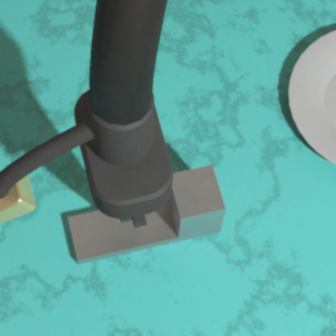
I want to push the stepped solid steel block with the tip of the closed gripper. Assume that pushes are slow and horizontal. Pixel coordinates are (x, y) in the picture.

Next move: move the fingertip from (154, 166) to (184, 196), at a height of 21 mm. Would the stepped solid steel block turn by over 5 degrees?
Yes.
